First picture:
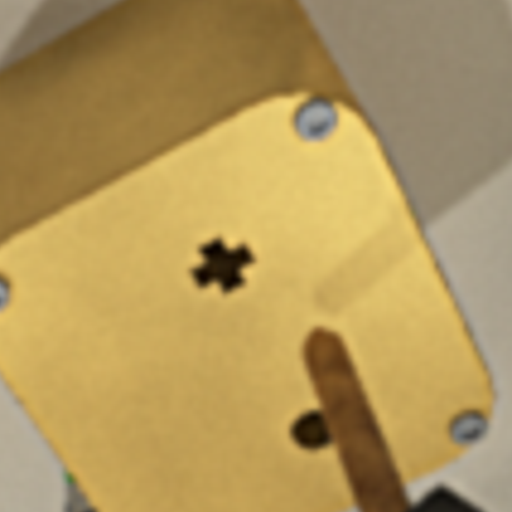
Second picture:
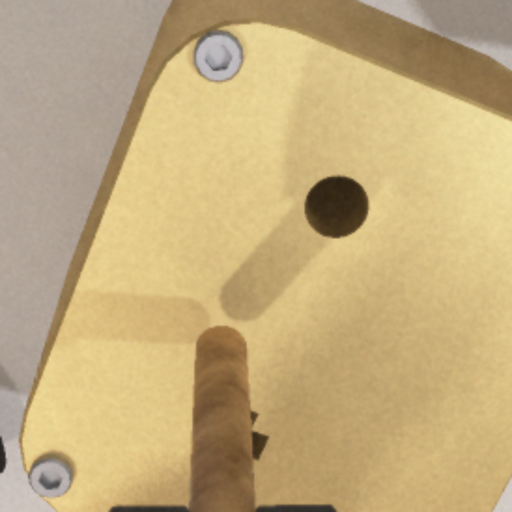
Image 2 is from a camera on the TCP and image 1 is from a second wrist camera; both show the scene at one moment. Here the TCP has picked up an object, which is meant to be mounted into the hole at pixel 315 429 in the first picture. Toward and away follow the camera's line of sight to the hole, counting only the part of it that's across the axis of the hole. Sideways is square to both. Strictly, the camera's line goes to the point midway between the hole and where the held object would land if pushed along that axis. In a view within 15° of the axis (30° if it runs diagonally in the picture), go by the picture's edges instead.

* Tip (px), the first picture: [317, 335]
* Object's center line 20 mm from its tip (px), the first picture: [353, 428]
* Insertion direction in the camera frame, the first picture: [0.00, -0.58, 0.81]
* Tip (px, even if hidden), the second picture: [221, 338]
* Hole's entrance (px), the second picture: [336, 207]
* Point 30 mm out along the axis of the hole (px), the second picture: [363, 302]
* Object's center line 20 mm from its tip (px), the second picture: [221, 414]
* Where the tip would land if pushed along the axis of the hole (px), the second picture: [221, 323]
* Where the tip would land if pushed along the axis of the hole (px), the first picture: [309, 315]
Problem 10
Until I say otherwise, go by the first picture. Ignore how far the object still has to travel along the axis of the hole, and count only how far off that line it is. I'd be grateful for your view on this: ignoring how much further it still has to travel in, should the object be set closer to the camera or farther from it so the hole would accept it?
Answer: farther
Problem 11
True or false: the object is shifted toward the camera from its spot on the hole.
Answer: True
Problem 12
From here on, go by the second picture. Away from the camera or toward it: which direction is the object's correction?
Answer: Toward the camera.
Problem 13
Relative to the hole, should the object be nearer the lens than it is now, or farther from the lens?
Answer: Nearer
